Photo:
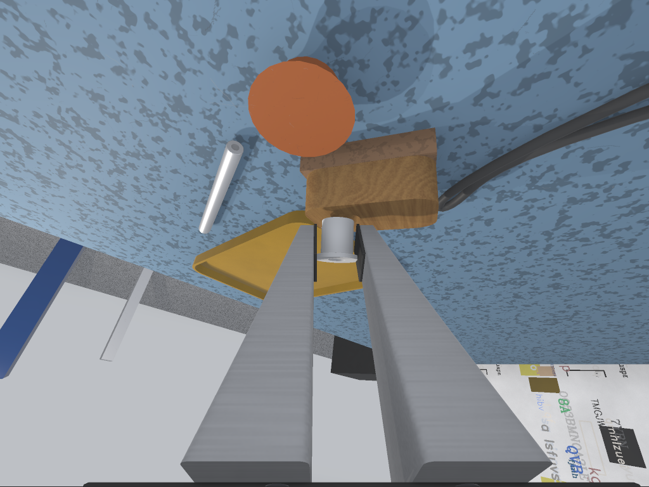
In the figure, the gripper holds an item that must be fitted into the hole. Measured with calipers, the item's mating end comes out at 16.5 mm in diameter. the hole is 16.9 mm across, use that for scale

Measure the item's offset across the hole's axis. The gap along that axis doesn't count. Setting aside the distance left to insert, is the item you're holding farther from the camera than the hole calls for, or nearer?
Nearer
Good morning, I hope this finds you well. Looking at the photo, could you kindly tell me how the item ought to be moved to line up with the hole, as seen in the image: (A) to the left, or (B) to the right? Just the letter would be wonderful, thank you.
B
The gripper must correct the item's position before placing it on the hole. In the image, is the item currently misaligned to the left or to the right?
To the left
